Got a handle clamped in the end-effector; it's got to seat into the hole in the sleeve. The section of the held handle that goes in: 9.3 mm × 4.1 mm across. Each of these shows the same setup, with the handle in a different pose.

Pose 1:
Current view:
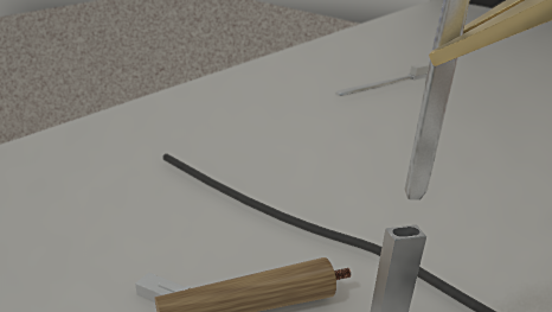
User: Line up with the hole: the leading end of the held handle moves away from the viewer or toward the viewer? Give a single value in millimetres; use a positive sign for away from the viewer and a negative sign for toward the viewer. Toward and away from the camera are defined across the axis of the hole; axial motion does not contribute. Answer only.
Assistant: 2.3
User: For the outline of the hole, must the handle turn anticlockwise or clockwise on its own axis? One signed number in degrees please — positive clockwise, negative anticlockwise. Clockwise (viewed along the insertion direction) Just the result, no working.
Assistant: -13.3
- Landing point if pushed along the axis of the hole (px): (406, 234)

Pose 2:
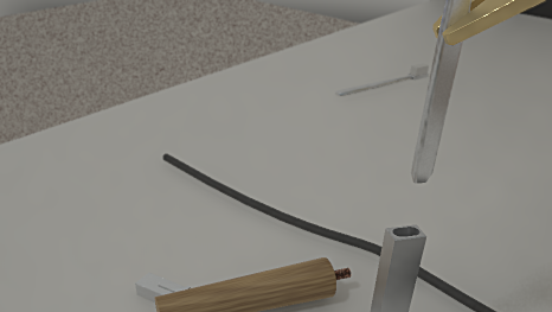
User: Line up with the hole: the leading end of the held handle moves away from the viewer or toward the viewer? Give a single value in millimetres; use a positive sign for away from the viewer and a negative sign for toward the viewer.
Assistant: -0.7
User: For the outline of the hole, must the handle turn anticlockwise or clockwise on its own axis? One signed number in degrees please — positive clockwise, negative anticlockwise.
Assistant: 0.0
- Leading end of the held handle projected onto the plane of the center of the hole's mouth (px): (408, 231)

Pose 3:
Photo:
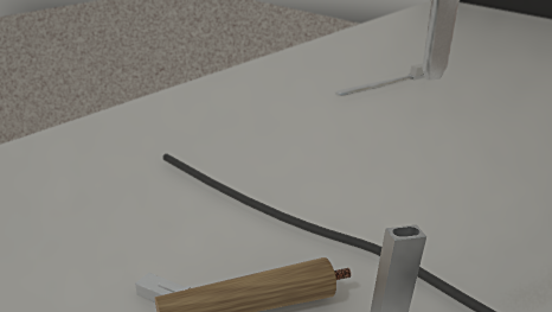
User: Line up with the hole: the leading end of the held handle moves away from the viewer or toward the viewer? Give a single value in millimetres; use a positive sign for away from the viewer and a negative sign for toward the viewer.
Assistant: 1.0
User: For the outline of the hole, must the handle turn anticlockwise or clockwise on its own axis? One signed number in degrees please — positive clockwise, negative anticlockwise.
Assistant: 0.0
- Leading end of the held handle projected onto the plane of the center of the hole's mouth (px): (401, 232)

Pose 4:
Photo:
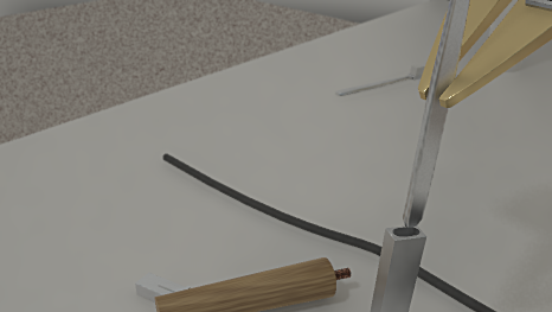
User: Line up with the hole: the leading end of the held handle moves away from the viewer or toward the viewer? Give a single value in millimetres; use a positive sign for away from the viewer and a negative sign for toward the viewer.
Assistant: -0.5
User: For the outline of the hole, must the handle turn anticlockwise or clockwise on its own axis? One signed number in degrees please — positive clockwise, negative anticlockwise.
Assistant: 0.7
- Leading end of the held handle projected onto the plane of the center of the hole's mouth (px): (409, 231)

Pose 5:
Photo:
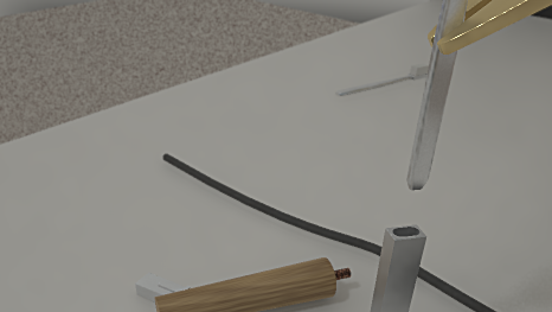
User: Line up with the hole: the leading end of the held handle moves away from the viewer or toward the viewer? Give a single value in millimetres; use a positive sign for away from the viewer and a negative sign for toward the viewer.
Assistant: 0.0
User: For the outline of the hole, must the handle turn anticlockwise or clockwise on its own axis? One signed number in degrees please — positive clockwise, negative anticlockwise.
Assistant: 0.0
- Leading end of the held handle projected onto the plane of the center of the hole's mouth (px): (406, 231)

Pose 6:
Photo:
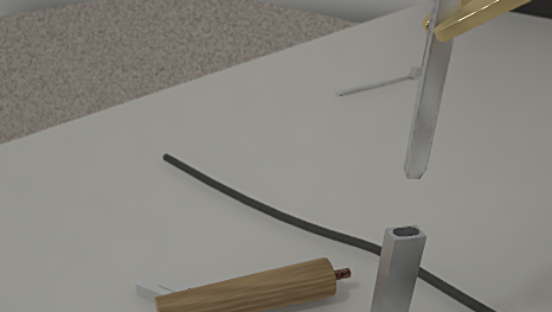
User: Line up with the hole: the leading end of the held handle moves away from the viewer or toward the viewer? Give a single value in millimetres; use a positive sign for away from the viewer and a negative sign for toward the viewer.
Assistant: -0.3
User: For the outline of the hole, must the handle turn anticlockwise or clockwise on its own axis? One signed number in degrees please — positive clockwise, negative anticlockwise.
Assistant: -13.9
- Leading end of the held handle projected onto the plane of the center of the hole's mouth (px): (402, 230)

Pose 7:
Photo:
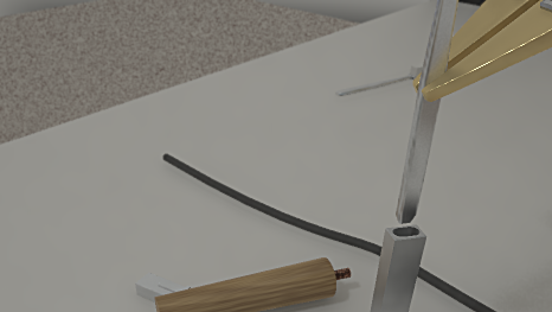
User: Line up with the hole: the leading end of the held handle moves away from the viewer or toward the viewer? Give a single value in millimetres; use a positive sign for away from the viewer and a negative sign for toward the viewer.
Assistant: 1.0
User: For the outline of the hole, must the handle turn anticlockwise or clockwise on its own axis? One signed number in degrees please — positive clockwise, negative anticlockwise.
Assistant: 0.0
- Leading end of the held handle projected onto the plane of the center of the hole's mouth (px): (402, 232)

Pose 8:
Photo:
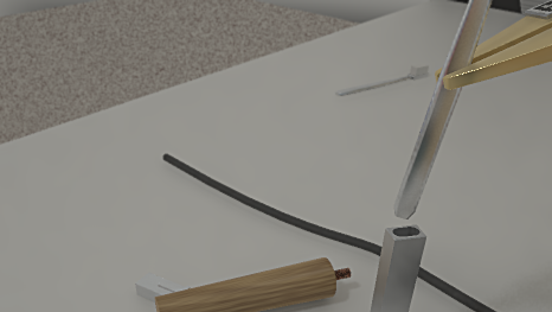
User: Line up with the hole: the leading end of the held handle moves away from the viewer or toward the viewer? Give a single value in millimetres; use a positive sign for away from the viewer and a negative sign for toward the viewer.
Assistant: 1.9
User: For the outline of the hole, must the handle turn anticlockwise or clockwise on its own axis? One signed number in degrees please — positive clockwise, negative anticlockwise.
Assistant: -25.6
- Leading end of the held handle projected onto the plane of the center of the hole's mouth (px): (398, 232)
